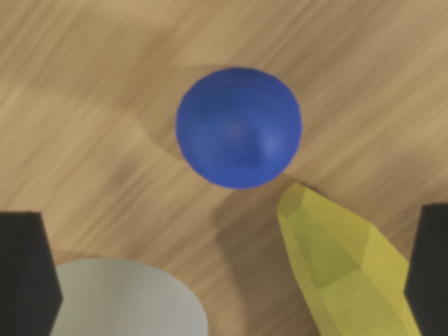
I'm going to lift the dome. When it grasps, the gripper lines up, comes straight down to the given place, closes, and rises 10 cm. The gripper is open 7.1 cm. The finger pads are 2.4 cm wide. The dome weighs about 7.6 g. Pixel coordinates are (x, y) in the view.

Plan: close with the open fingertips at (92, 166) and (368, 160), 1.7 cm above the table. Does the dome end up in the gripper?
No
